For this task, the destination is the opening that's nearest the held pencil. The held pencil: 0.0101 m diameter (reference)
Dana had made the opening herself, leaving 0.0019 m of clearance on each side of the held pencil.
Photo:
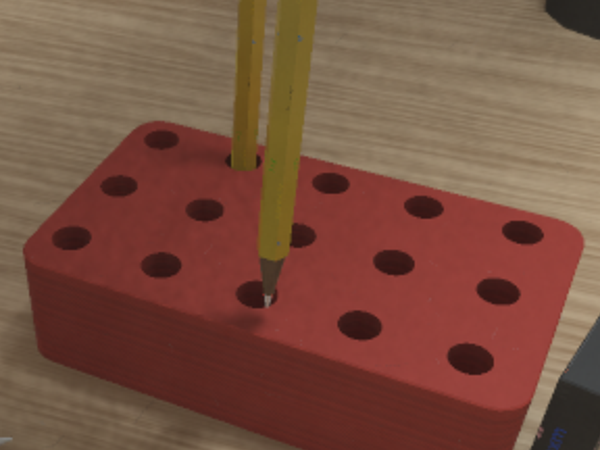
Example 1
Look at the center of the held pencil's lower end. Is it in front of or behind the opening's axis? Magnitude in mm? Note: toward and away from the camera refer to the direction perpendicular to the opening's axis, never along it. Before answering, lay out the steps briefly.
Lower end at (267, 306), opening at (257, 294)
Gap along the axis ≈ 4.4 mm
Pushed straight in, it lands at (266, 316)
Its miss has a component of 21.8 px toward the viewer
Scale that way ≈ 2.04 px/mm
Offset = 21.8 / 2.04 = 10.7 mm
So: in front, 10.7 mm
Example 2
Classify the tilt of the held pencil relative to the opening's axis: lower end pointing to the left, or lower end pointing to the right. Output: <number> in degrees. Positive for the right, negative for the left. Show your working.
Lower end at (267, 306)
50 mm back along its center line: (280, 168)
If it were straight, that would be at (278, 168)
The difference has a component of 2.0 px to the right
At about 3.64 px/mm, that's 2.0 / 3.64 = 0.5 mm
Its tail end leans asin(0.5 / 50) = 1° that way, so its lower end points to the left
So: -1
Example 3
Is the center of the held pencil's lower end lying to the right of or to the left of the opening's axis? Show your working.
Lower end at (267, 306), opening at (257, 294)
Gap along the axis ≈ 4.4 mm
Pushed straight in, it lands at (266, 316)
Its miss has a component of 11.1 px to the right
Scale that way ≈ 3.13 px/mm
Offset = 11.1 / 3.13 = 3.5 mm
So: right
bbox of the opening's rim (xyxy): [235, 280, 278, 308]
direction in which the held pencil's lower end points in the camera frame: [0.01, 0.68, 0.74]
